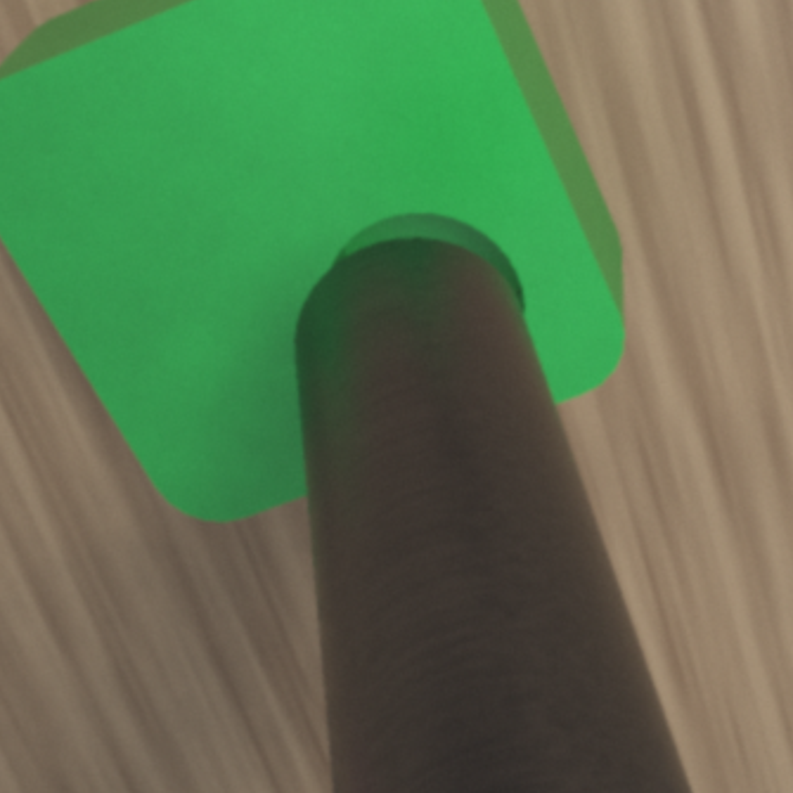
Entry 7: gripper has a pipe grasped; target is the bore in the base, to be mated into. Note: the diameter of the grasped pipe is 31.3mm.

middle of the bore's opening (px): (424, 307)
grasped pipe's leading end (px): (412, 345)
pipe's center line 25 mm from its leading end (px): (430, 430)
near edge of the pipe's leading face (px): (433, 238)
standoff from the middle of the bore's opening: 40.7 mm
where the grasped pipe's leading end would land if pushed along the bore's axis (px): (435, 233)
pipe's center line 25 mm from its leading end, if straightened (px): (394, 432)

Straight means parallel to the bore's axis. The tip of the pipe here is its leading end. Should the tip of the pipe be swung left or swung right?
It should be swung right.

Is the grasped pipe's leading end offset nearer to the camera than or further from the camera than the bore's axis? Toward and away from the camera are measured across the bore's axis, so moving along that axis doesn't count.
nearer

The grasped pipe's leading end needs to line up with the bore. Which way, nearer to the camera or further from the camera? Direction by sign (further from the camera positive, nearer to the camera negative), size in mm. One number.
12.6
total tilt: 10.3°
